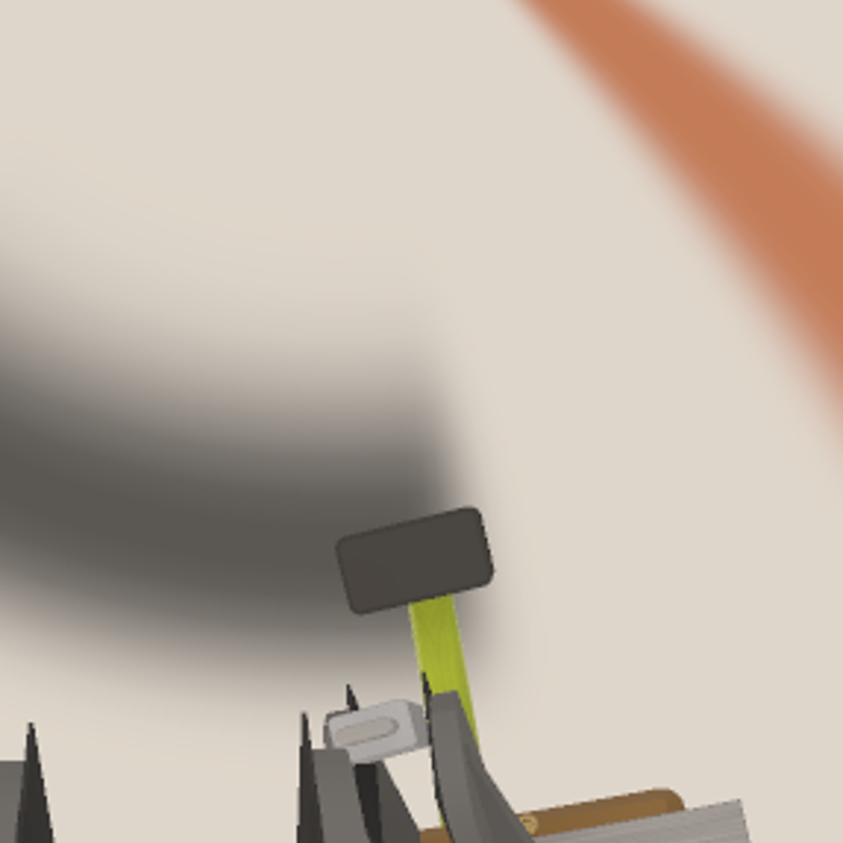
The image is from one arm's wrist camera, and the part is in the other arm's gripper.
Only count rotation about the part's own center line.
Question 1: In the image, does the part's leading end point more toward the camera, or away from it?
toward

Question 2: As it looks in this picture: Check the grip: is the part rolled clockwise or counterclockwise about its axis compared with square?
counterclockwise
